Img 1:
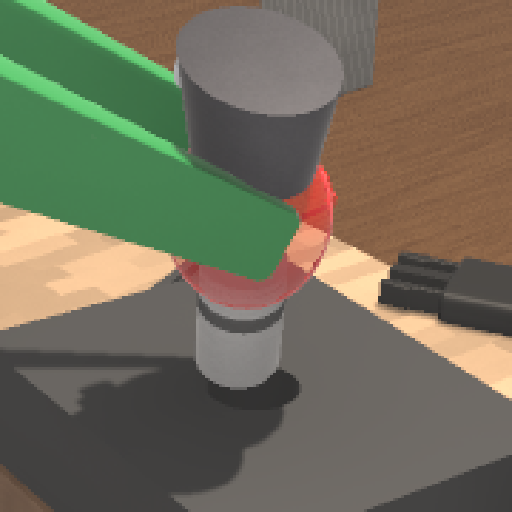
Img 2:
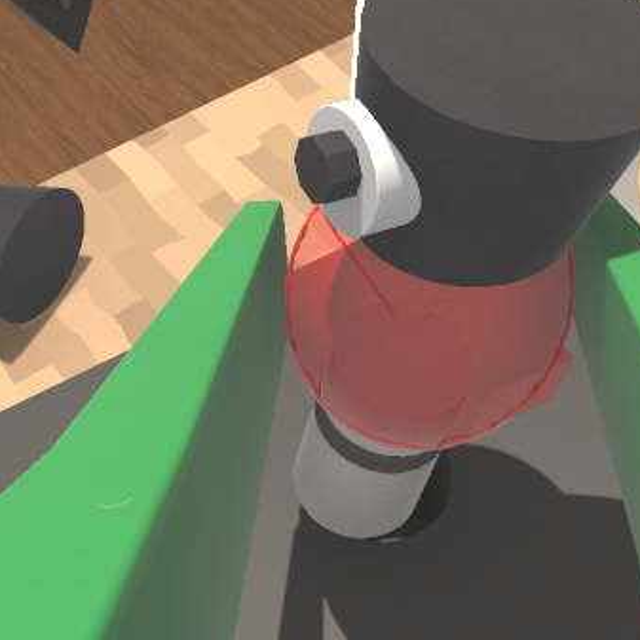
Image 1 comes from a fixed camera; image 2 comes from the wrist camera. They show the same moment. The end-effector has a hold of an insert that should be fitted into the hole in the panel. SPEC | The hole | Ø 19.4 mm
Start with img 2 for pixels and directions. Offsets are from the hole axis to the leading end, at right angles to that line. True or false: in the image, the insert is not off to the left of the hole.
False
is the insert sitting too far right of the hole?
no
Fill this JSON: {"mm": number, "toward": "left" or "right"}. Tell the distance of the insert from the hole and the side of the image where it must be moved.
{"mm": 3.8, "toward": "right"}
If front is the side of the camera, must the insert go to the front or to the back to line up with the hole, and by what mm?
To the back, 2.8 mm.
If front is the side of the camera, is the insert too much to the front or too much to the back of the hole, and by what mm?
Too much to the front, 2.8 mm.
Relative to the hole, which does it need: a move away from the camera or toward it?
away
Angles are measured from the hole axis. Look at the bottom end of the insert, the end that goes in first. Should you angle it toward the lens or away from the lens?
toward
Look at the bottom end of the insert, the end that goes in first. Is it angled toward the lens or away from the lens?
away
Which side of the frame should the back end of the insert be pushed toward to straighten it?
Left
